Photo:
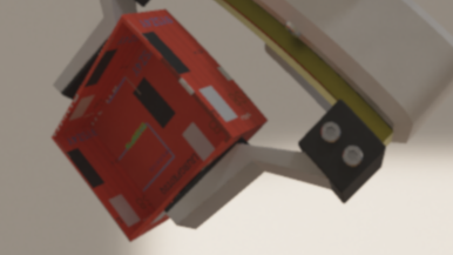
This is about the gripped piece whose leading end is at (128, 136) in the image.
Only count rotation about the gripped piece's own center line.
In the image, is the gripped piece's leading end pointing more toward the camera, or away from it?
Toward
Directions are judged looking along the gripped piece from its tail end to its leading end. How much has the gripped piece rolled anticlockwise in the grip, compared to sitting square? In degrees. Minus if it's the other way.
9
